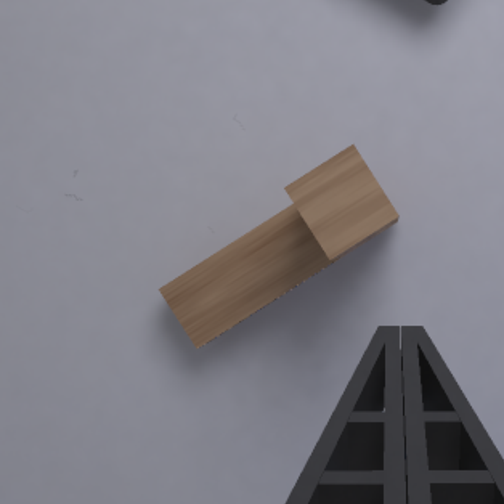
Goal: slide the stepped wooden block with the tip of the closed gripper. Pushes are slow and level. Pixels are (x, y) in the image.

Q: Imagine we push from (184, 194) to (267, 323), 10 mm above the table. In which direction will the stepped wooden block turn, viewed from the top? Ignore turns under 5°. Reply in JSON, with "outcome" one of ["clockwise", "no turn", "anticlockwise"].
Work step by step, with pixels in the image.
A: In the image, it goes mostly down.
The center of mass is at (308, 234).
The push's line passes left of the center of mass.
Pushing down, left of the center of mass, turns it counterclockwise.
Answer: {"outcome": "anticlockwise"}
